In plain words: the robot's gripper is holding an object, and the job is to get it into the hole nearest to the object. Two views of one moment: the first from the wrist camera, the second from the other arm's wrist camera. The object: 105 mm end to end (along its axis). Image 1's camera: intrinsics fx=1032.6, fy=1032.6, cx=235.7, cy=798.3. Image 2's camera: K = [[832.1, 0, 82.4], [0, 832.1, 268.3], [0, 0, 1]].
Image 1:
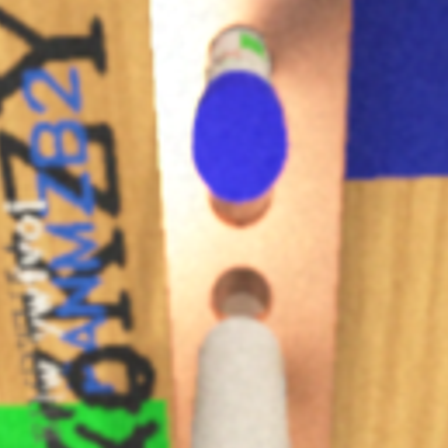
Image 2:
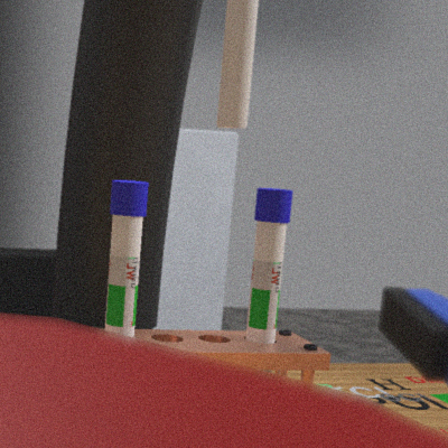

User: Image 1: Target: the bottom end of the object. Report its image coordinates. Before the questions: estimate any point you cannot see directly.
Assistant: (239, 359)
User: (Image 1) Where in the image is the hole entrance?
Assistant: (239, 191)
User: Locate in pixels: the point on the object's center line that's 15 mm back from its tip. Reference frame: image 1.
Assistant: (239, 407)
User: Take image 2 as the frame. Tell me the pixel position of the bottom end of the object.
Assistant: (231, 127)
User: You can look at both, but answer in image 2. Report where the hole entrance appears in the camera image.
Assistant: (214, 338)
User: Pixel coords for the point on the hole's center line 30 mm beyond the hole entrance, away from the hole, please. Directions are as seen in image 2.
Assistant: (221, 261)
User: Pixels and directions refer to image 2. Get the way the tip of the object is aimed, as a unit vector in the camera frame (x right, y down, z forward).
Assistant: [-0.06, 0.99, 0.15]
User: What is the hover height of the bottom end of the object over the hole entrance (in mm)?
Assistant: 80
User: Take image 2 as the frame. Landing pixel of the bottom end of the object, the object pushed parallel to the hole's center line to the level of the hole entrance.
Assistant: (212, 338)
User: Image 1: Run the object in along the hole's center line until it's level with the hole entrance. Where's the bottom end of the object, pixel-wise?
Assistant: (238, 195)
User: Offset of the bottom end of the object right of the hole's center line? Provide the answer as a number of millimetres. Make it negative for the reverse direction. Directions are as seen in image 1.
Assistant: 0
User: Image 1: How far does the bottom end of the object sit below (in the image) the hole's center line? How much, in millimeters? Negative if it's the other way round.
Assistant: 1
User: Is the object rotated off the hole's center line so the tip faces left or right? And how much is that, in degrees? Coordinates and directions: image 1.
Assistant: 0.1 deg right
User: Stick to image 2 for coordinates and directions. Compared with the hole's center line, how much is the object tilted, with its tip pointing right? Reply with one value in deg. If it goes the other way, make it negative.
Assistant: 0.0
